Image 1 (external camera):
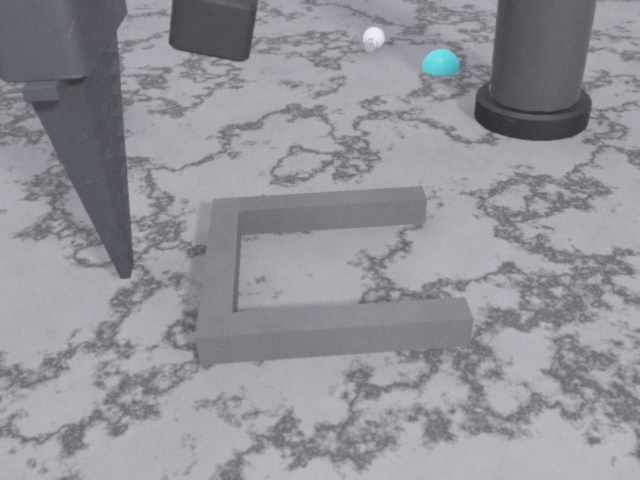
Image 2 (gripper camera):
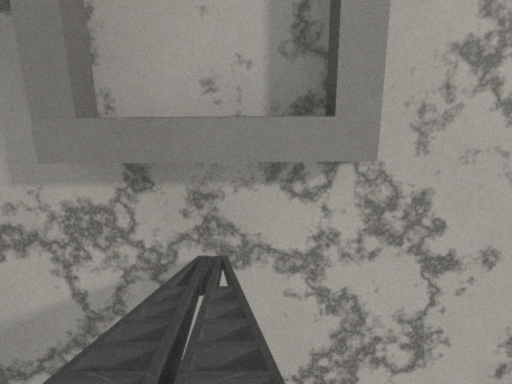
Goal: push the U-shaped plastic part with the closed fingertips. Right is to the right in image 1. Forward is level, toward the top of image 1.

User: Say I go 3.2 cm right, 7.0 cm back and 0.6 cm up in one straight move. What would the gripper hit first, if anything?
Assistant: Nothing
